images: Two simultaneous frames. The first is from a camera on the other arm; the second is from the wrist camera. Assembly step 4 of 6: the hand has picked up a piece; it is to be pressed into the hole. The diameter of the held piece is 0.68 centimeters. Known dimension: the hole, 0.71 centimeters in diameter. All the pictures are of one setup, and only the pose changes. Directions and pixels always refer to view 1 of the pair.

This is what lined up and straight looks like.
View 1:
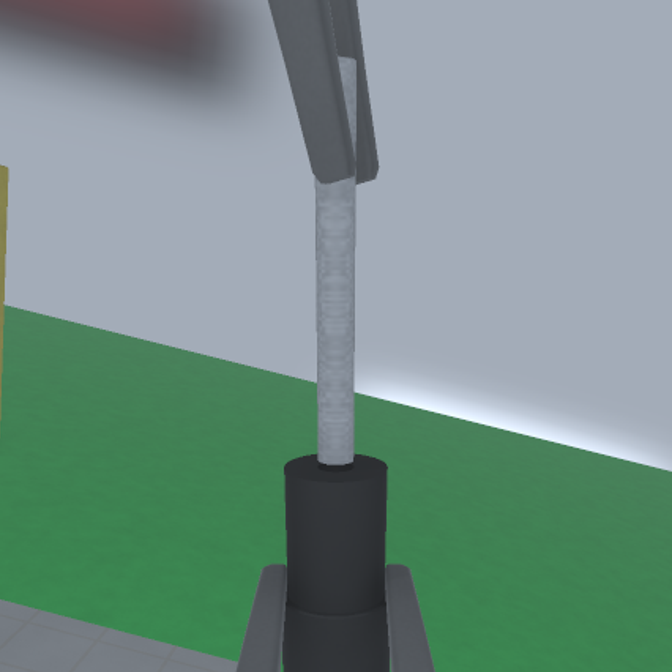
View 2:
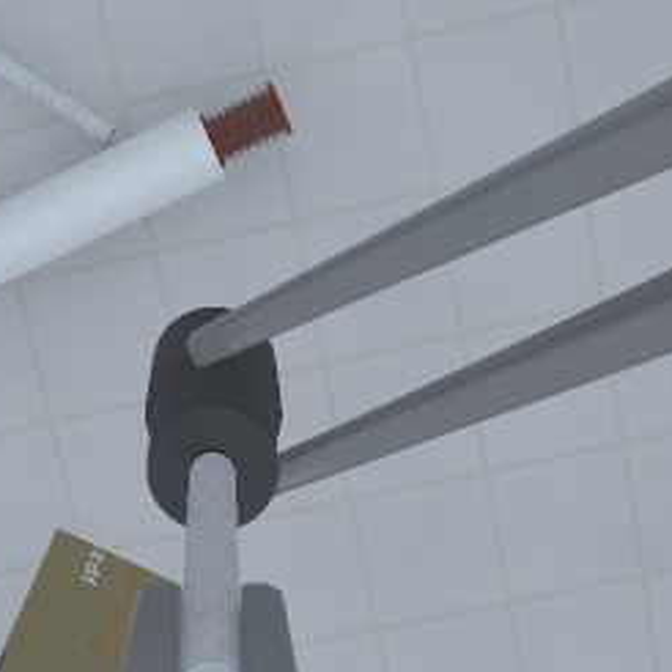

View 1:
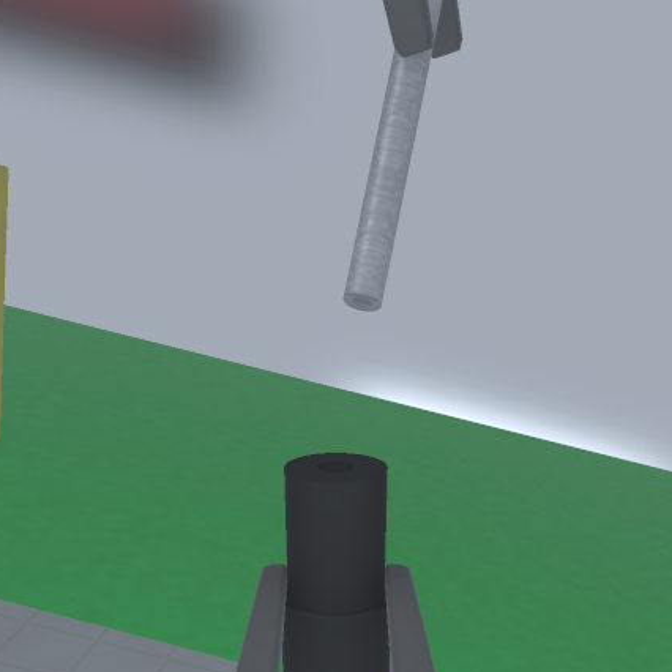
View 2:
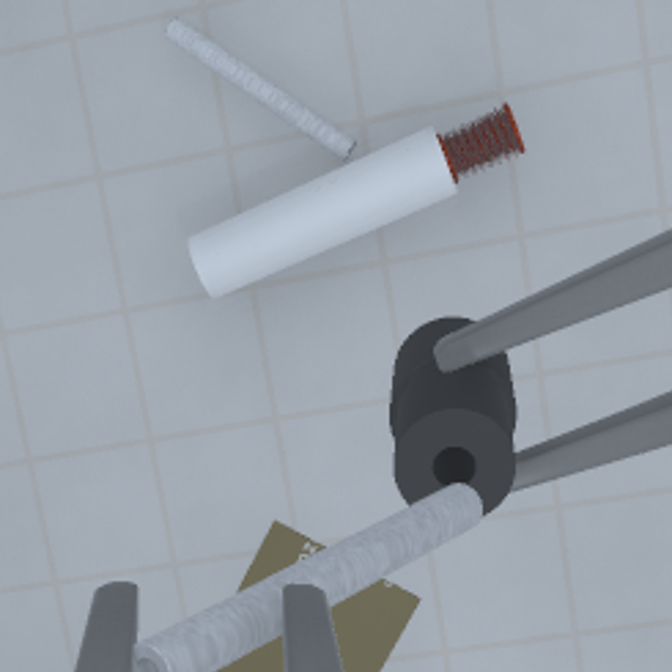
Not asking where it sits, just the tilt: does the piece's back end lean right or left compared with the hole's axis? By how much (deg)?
right, 10.8 deg
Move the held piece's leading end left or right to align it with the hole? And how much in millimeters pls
left, 4.7 mm
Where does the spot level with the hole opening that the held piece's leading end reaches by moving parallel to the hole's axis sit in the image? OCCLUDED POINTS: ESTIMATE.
[360, 469]

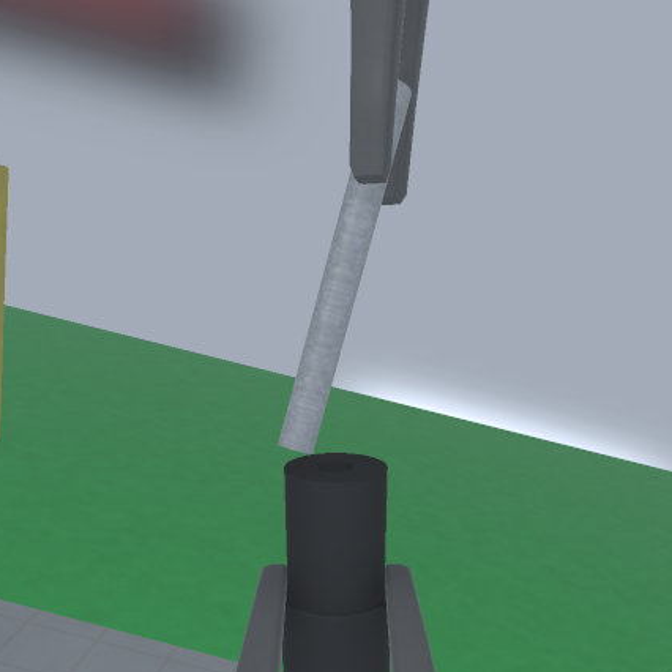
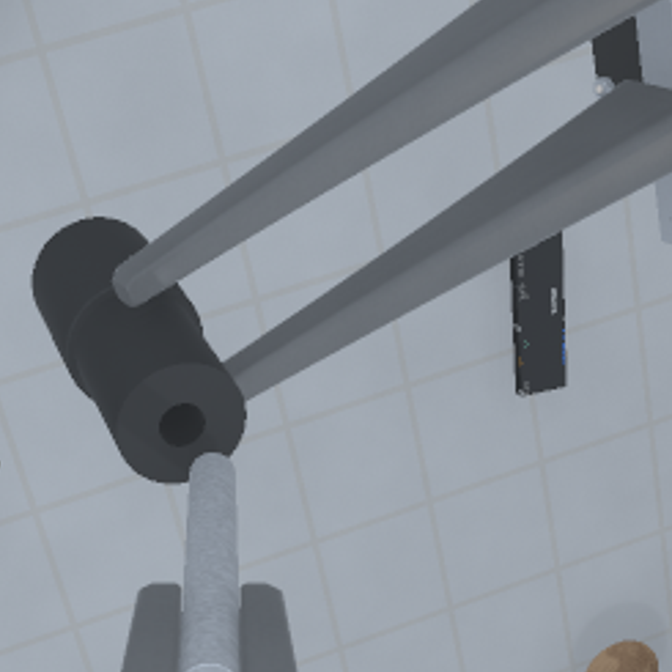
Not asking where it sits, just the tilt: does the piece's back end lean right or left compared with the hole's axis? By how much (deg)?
right, 16.2 deg
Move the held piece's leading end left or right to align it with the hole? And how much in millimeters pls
right, 7.7 mm
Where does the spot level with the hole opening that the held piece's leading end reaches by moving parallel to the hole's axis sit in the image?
[295, 468]
